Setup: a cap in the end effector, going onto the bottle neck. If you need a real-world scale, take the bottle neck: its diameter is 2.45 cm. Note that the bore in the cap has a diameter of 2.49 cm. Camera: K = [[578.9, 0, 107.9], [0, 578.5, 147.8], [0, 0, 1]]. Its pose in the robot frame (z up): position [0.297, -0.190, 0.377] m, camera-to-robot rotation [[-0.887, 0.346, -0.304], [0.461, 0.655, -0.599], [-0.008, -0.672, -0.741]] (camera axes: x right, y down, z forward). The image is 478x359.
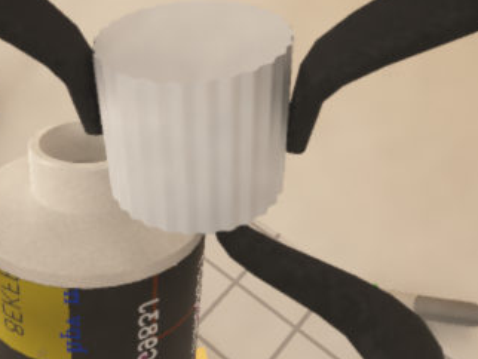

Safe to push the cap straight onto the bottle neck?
No. Tilt the cap's back end 6 degrees right and 7 degrees away from the camera, pivoting on its leading end. Shift the cap 0.0209 m left and 0.0202 m away from the camera. Then push it straight on.
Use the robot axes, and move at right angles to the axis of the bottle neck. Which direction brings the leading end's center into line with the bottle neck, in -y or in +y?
-y
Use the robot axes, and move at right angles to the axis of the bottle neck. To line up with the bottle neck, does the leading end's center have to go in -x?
No
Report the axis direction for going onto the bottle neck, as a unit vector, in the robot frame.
[0.16, 0.32, -0.94]
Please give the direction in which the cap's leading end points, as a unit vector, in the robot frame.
[0.02, 0.26, -0.97]
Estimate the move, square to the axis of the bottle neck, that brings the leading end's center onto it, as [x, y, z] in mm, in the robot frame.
[8.7, -26.7, -7.5]
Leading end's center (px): (195, 176)
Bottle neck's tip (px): (86, 140)
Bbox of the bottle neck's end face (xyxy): [30, 117, 141, 167]
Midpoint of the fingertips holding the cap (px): (192, 130)
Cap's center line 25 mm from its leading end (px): (190, 44)
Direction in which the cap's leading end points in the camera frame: [0.11, 0.82, 0.56]
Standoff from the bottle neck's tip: 0.0032 m
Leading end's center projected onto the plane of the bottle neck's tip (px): (194, 192)
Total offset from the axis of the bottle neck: 0.0290 m
